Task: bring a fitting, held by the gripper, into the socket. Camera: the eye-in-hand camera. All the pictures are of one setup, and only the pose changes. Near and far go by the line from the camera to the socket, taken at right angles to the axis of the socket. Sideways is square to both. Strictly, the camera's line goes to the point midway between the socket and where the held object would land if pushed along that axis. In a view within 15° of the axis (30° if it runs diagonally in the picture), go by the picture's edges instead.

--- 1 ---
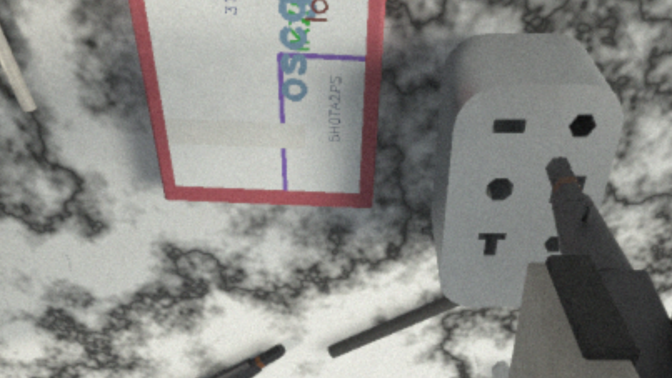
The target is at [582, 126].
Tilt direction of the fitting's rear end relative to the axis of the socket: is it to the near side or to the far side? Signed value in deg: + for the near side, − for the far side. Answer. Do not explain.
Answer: -0.2
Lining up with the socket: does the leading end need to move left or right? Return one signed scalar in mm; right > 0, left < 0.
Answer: 7.9
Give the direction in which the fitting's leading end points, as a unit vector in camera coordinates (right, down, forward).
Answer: [0.01, -0.68, 0.73]

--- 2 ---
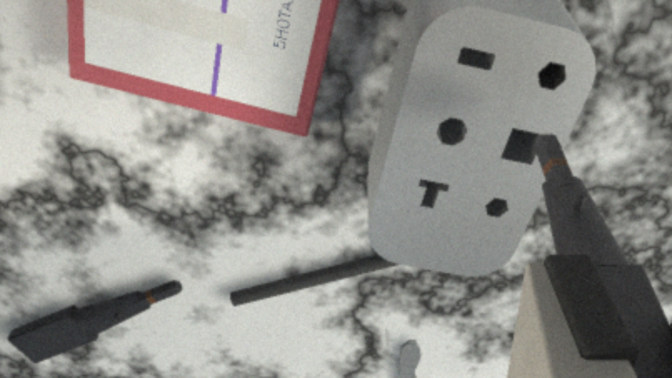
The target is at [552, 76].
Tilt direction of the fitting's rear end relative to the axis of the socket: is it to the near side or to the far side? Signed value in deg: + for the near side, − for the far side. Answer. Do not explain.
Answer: -7.8
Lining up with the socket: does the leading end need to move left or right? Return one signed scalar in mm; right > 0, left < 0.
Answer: 6.3
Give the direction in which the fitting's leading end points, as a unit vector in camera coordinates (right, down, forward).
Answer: [-0.05, -0.76, 0.65]

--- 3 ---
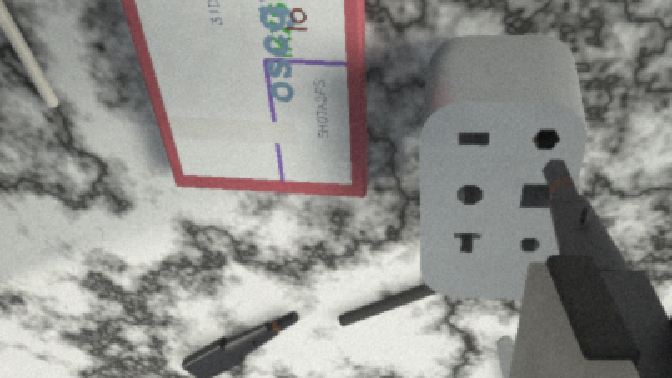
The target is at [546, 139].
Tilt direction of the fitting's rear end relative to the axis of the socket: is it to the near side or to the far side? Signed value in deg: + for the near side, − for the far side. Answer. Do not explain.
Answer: 4.9
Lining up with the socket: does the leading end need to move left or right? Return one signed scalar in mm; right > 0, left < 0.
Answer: -0.9
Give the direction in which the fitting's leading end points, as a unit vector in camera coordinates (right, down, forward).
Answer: [0.00, -0.67, 0.74]

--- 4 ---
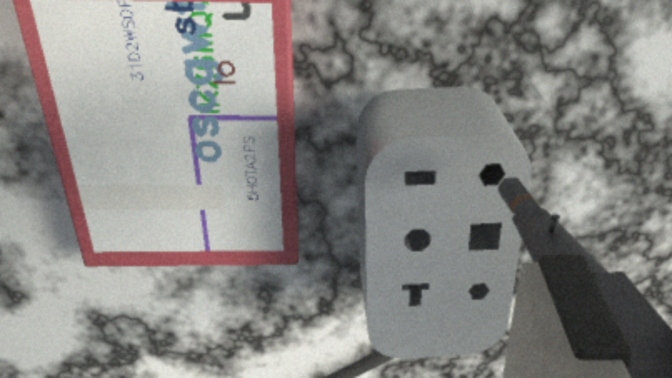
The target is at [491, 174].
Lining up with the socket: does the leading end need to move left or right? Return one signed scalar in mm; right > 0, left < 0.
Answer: -1.9
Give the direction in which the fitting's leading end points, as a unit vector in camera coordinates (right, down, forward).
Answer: [-0.16, -0.60, 0.78]

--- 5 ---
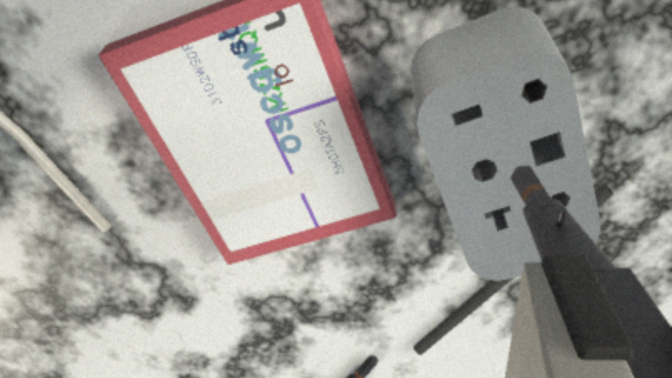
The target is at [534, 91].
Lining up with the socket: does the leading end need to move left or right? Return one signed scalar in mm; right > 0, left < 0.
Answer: 8.9
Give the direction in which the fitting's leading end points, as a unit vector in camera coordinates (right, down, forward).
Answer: [-0.12, -0.65, 0.75]

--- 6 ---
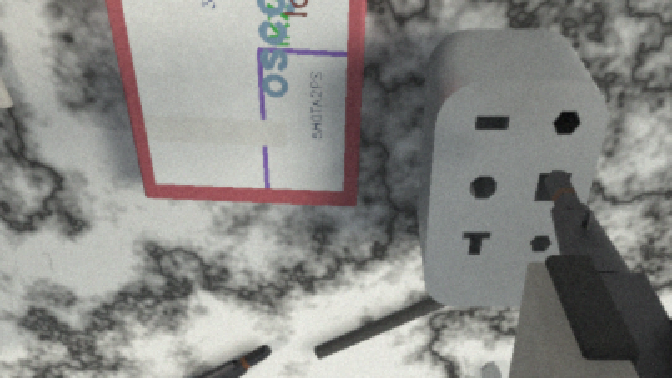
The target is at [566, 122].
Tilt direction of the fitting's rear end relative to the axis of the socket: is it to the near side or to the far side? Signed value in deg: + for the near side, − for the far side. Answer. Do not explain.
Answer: 3.1
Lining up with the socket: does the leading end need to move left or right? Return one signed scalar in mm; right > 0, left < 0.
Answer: 6.5
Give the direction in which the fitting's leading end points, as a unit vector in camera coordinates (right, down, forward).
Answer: [0.02, -0.64, 0.77]

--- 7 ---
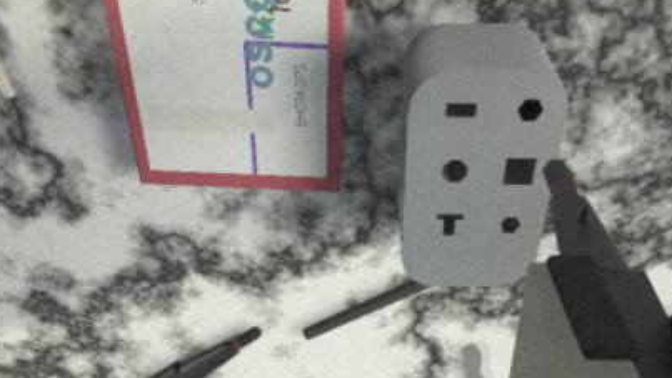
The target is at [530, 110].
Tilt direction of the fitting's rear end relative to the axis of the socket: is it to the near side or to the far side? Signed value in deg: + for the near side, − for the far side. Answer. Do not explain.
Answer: 0.0
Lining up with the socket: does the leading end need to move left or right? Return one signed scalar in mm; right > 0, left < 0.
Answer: 0.0
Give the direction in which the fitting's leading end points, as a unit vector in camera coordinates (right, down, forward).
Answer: [0.00, -0.67, 0.74]

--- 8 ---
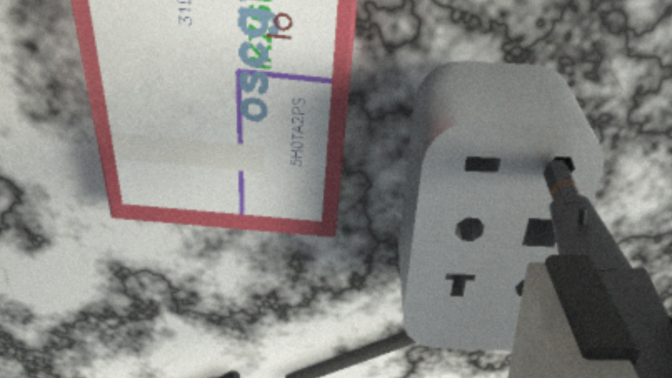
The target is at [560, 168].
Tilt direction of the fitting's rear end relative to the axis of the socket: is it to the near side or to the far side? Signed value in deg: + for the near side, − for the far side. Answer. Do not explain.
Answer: 0.5
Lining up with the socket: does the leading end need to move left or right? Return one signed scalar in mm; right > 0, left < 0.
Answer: 1.1
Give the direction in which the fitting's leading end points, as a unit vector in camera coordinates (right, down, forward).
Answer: [0.00, -0.67, 0.74]
